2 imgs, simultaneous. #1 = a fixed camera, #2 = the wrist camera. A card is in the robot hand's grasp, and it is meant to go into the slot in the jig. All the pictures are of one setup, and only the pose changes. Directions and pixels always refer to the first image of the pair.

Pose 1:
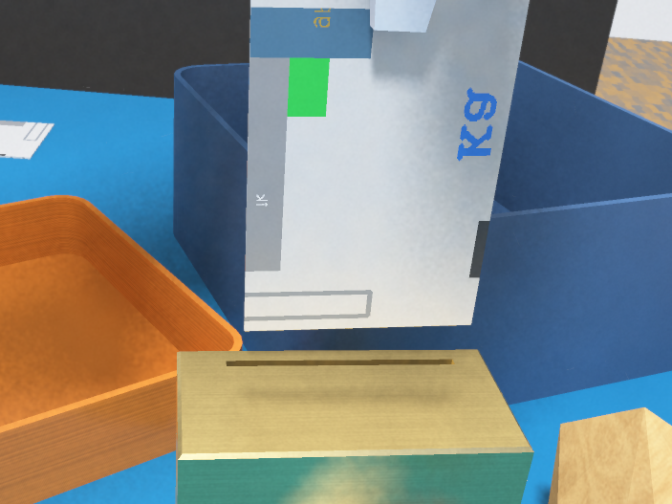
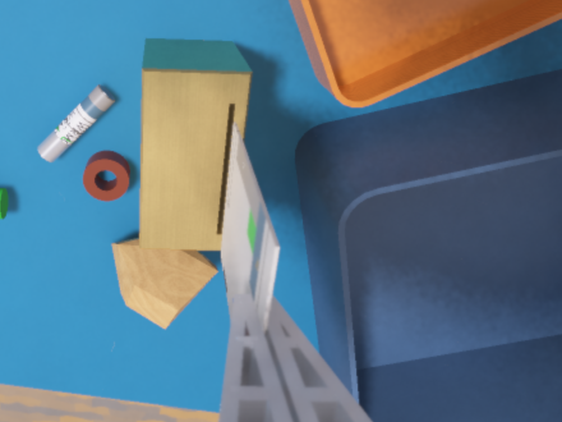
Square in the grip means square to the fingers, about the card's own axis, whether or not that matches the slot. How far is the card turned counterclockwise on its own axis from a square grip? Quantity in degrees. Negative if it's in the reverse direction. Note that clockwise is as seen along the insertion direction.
0.0
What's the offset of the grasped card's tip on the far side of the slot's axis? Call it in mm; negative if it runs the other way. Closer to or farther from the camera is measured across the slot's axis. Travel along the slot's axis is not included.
1
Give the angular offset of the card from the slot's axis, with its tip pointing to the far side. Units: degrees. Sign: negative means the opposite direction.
2.1
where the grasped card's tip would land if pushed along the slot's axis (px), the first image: (354, 362)

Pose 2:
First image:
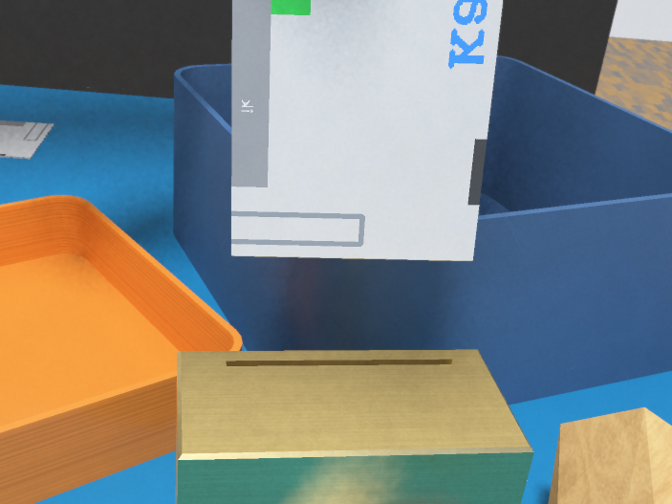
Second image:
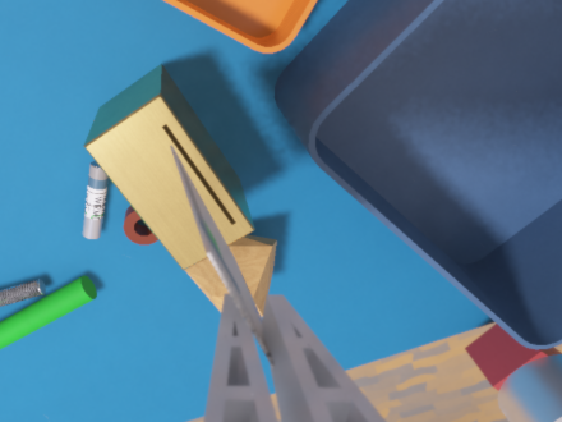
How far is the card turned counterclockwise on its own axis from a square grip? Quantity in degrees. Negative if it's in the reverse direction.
30.5
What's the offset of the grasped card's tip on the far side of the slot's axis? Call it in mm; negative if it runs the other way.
0
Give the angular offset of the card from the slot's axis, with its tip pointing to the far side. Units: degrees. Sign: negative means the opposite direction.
-6.3
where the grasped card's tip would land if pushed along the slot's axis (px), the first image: (339, 362)

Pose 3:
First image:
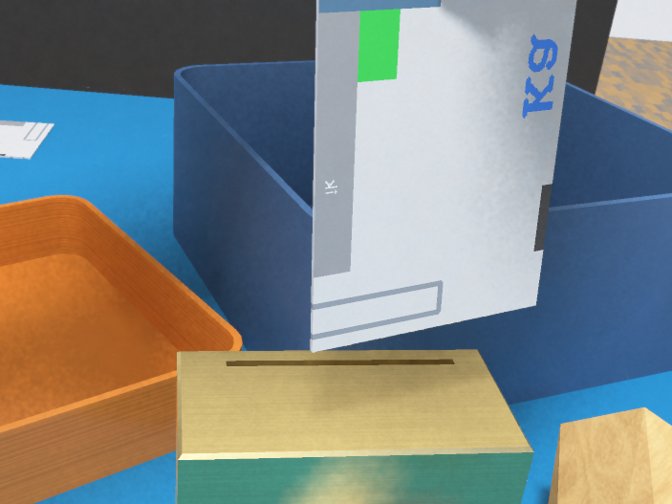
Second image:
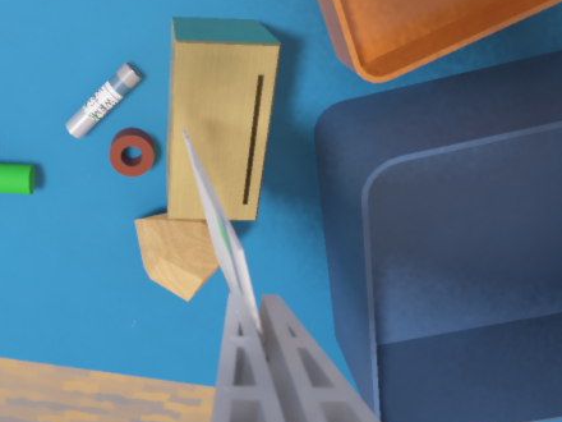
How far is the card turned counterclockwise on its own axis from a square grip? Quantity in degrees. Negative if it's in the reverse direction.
17.5
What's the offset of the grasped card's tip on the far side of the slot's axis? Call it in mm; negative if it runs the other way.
-17
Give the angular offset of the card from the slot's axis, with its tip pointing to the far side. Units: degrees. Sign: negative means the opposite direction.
-4.3
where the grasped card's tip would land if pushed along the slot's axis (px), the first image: (413, 417)

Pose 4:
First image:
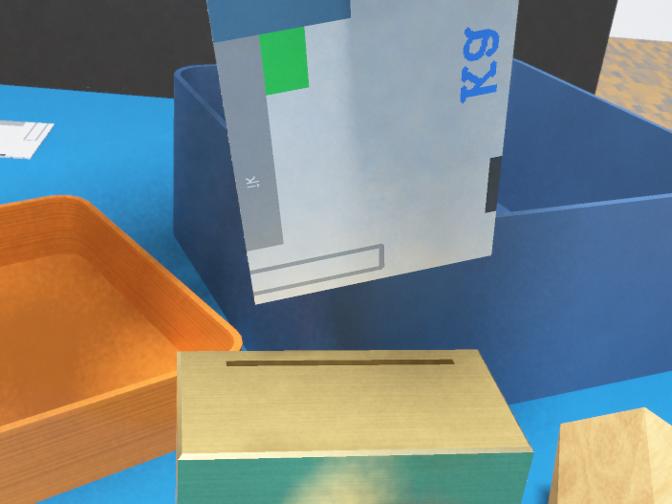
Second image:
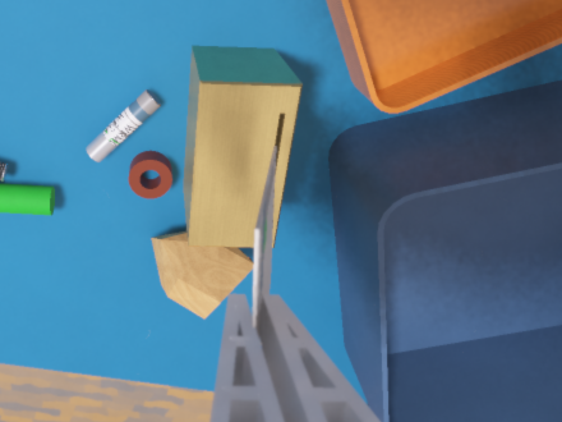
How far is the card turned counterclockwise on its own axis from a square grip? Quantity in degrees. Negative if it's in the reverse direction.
3.7
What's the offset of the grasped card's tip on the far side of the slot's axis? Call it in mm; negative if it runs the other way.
-3
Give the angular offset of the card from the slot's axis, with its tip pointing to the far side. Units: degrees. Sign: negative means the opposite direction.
17.0
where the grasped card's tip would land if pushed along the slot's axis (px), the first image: (361, 372)

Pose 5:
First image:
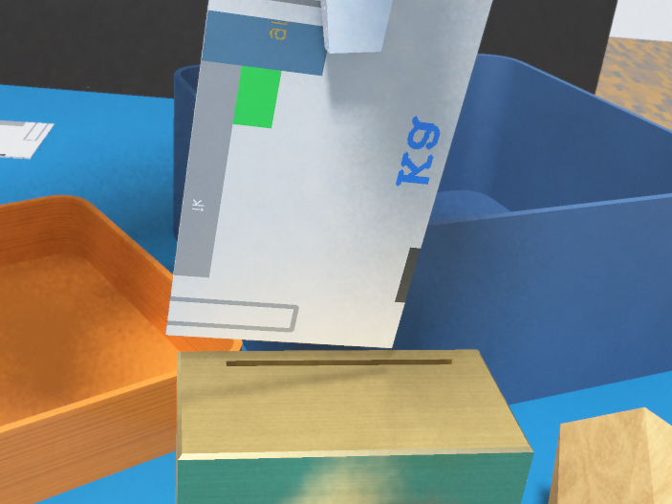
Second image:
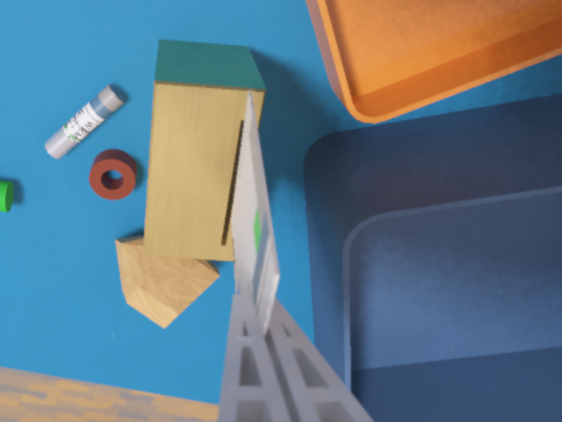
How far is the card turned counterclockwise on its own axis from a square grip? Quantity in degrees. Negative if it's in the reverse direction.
0.6
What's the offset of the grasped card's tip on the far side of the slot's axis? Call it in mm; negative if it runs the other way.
-3
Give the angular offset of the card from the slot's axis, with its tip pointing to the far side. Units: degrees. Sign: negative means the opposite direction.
1.1
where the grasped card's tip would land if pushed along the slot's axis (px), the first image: (280, 363)

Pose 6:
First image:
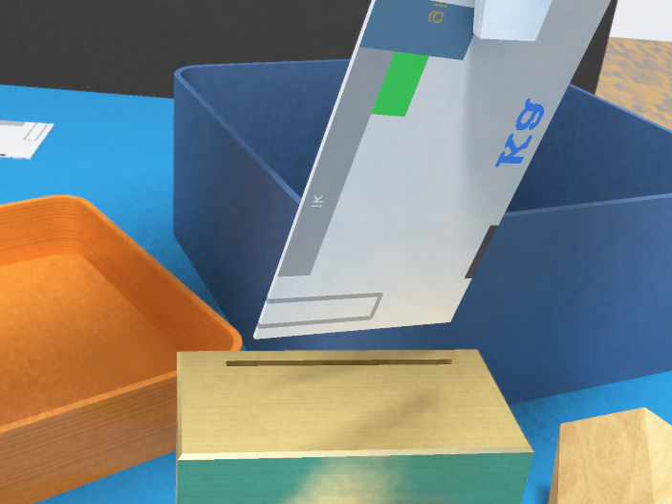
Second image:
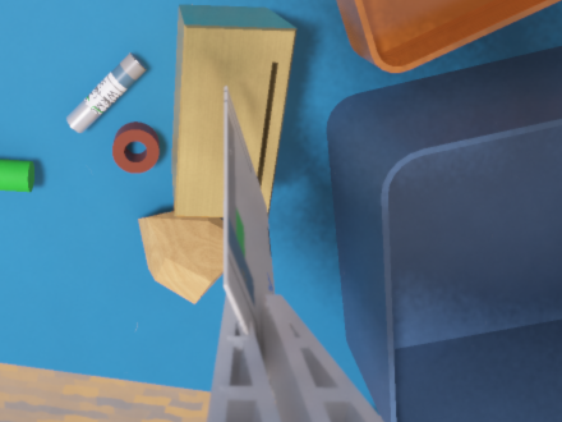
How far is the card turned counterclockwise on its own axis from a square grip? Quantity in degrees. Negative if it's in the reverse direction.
23.1
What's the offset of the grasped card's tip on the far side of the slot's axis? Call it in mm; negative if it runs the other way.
-9
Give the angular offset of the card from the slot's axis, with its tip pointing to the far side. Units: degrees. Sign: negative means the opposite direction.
2.2
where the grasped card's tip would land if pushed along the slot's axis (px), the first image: (351, 384)
